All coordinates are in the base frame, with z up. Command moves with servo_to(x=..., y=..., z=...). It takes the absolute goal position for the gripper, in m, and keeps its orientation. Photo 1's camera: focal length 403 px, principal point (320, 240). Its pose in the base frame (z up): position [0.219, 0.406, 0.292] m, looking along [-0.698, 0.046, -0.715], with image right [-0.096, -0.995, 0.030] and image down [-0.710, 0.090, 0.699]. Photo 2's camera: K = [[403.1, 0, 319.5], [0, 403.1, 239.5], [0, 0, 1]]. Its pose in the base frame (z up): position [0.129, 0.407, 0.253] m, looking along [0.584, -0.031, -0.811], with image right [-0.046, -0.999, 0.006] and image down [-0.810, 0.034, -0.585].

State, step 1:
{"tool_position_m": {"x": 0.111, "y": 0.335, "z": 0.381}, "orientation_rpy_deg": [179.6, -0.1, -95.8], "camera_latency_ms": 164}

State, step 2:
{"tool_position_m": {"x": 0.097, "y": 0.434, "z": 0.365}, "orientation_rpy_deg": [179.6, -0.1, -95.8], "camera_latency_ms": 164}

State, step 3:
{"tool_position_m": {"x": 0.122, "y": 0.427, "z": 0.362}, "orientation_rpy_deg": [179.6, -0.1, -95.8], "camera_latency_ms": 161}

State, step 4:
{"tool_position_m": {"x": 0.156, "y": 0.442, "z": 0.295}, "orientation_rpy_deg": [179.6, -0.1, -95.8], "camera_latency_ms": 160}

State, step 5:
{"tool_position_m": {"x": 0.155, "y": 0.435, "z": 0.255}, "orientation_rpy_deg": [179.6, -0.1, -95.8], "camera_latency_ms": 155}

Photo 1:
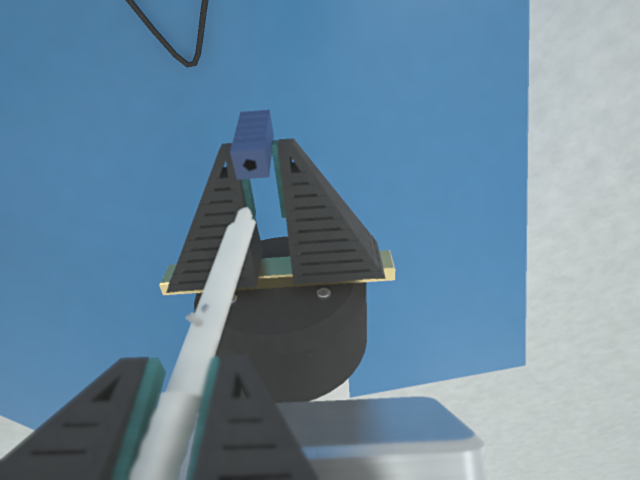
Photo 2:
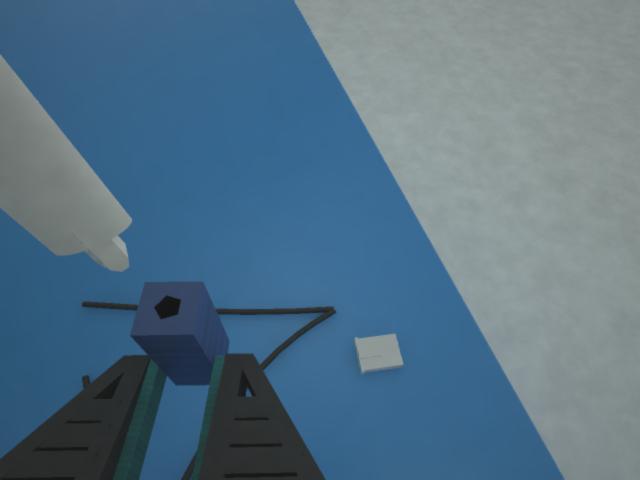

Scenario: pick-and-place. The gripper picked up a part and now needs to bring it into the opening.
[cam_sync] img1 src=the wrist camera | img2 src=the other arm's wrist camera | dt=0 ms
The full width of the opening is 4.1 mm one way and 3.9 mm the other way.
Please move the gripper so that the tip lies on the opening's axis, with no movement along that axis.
servo_to(x=0.158, y=0.435, z=0.255)
